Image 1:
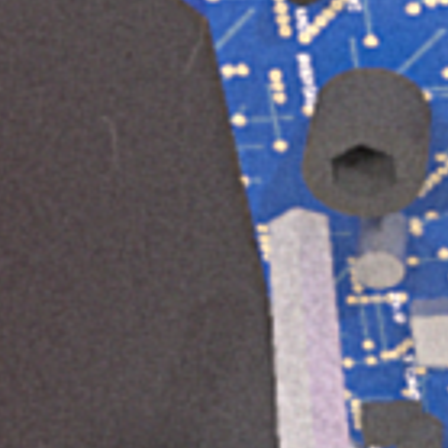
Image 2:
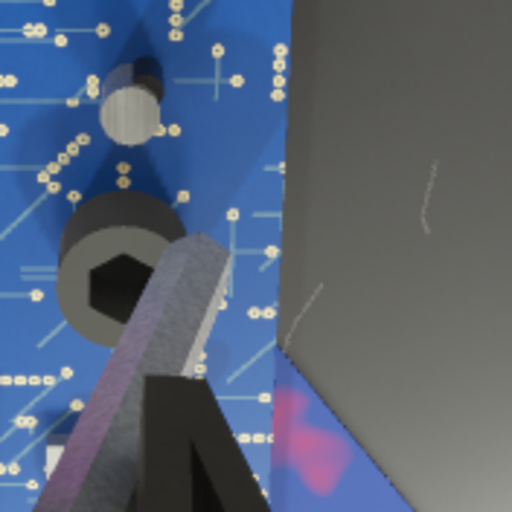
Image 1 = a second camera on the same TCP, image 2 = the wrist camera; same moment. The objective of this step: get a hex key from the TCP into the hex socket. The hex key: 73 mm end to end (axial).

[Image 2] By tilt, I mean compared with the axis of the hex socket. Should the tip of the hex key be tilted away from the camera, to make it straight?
No

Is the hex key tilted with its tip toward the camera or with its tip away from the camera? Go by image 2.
It's tilted 4° with its tip away from the camera.

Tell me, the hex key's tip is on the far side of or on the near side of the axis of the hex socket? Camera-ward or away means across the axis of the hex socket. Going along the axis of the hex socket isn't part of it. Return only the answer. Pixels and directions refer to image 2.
near side

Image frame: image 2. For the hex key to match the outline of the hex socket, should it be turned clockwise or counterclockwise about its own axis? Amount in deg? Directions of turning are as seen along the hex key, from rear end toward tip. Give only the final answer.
3° counterclockwise
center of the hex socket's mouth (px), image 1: (364, 171)
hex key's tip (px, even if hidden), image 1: (298, 228)
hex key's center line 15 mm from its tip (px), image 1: (307, 338)
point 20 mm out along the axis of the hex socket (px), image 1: (344, 311)
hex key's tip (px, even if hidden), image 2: (198, 263)
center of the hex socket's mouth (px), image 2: (123, 289)
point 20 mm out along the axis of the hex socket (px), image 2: (121, 381)
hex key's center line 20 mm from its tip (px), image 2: (163, 342)
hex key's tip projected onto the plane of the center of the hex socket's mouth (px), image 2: (197, 248)
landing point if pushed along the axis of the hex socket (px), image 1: (303, 204)

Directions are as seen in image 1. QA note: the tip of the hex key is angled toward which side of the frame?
Left

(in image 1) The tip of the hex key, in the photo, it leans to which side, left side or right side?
left

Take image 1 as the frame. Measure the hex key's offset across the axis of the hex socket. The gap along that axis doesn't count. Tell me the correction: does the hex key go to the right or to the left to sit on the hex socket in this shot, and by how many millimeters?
To the right, 6.0 millimeters

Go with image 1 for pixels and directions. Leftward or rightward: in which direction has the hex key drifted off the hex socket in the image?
Leftward
